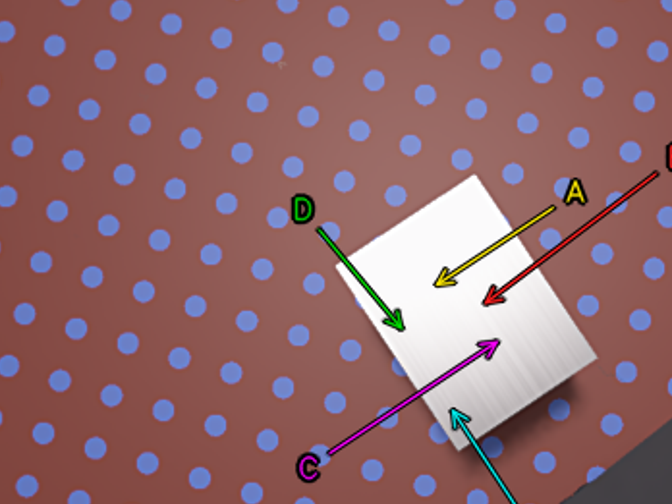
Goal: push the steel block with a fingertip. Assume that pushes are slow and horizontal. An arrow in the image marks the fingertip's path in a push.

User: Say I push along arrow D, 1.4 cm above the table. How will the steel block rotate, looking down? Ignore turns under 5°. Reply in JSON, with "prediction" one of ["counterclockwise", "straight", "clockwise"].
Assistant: {"prediction": "counterclockwise"}
